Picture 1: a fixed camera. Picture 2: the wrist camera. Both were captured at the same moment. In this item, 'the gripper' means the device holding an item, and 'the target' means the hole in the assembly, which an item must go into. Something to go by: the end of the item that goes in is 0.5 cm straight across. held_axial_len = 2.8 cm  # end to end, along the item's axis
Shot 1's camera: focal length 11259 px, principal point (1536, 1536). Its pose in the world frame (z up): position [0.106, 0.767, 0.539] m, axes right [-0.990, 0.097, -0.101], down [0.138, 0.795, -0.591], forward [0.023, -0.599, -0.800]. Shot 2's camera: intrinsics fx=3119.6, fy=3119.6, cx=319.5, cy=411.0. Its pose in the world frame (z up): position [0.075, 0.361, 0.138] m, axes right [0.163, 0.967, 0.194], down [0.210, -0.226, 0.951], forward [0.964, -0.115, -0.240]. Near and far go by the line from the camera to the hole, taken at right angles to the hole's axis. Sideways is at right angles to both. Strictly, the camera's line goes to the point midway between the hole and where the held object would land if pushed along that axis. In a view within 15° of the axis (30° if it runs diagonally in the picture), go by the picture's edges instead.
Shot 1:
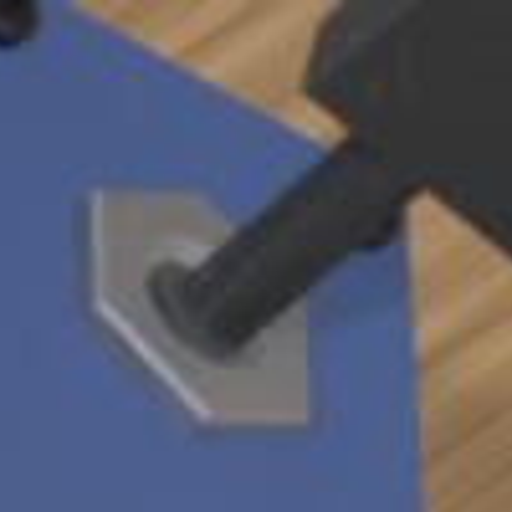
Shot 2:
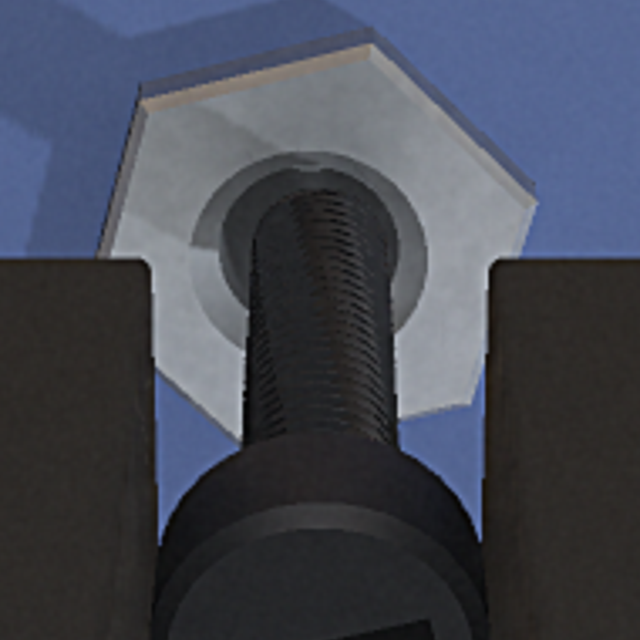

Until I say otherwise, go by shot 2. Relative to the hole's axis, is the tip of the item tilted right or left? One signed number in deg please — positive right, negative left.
0
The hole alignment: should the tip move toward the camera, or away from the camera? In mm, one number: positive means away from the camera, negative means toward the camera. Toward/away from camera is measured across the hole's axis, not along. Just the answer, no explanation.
0.6
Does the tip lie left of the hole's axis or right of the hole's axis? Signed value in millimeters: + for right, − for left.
0.4
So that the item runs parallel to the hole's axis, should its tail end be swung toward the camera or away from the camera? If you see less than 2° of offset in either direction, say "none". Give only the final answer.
none
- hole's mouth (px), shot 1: (206, 302)
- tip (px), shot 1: (214, 311)
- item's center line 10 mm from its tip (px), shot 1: (334, 207)
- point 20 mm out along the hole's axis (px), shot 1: (446, 93)
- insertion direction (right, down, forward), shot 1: [-0.69, 0.49, 0.53]
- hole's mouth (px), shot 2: (308, 261)
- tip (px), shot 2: (319, 248)
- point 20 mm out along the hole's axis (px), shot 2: (306, 534)
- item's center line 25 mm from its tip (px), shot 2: (319, 606)
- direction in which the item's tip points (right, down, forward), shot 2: [0.00, -0.45, 0.89]
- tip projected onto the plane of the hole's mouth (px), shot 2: (319, 247)
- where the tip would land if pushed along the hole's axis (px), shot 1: (212, 312)
